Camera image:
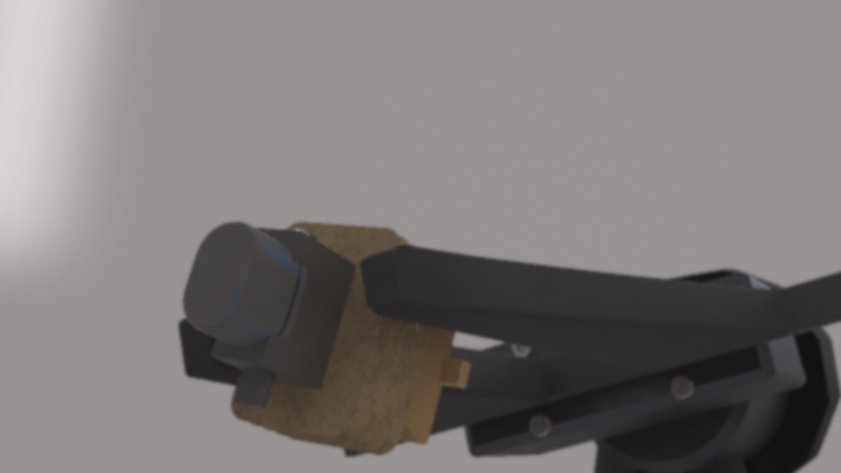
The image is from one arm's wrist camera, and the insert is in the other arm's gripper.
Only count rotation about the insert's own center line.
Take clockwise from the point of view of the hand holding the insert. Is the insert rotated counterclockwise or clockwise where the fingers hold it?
Counterclockwise
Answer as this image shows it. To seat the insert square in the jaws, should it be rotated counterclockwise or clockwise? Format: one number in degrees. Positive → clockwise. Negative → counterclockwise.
-22
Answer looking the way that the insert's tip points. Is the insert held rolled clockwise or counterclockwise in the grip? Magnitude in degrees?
Counterclockwise, 22 deg
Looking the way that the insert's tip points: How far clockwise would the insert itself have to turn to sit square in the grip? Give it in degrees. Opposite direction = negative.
22
